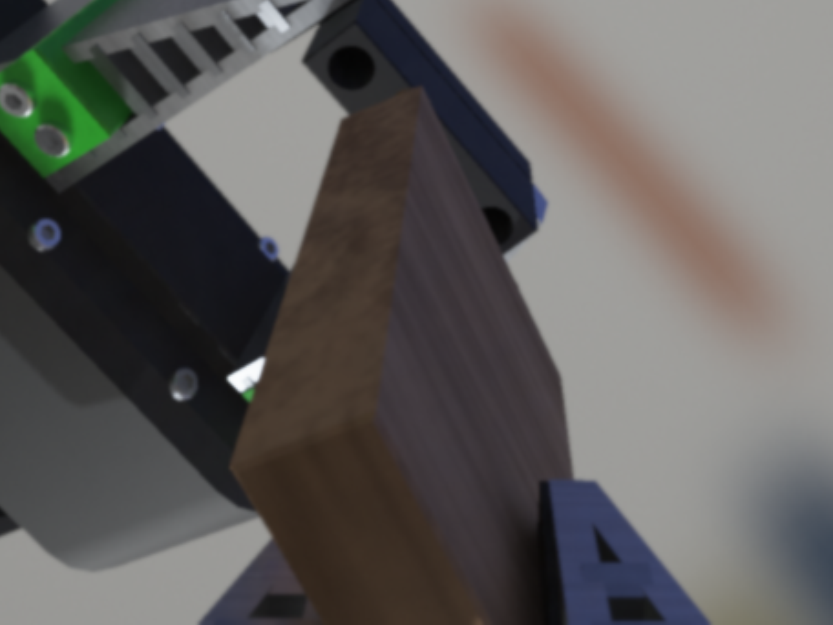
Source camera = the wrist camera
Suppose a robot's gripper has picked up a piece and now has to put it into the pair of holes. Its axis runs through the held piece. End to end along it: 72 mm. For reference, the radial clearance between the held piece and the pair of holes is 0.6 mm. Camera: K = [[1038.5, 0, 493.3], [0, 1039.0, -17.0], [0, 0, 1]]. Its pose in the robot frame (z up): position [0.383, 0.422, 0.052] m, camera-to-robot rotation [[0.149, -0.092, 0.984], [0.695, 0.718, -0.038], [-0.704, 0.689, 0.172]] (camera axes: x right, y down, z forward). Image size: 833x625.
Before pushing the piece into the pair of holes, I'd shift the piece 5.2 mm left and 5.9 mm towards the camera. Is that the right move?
No. Roll the piece 15 degrees counterclockwise, as seen from its tail end. Then make that move, and push it straight in.
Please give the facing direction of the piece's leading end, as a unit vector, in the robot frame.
[0.97, -0.24, 0.00]
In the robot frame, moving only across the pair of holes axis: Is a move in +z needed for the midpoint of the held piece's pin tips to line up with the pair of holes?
No
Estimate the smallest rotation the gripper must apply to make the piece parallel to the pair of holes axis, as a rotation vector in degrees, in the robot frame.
[0, 0, 0]
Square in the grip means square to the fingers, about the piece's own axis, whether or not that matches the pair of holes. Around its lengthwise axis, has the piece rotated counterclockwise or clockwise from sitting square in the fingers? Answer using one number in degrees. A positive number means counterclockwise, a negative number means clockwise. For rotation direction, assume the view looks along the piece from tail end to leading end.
25
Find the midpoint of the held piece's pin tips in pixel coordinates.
(457, 199)
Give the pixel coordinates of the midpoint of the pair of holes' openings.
(422, 149)
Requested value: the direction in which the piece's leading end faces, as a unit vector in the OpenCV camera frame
[-0.02, -0.26, 0.96]
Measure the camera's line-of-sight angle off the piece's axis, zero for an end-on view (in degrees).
27 degrees
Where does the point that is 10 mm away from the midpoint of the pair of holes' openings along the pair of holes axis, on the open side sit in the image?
(418, 181)
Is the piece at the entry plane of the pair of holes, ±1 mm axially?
No
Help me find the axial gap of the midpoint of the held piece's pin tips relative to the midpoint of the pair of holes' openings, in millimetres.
2.5 mm
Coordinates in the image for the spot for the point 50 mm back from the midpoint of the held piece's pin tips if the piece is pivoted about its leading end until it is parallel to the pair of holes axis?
(447, 456)
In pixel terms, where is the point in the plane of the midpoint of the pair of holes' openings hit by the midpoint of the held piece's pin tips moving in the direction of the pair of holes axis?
(457, 190)
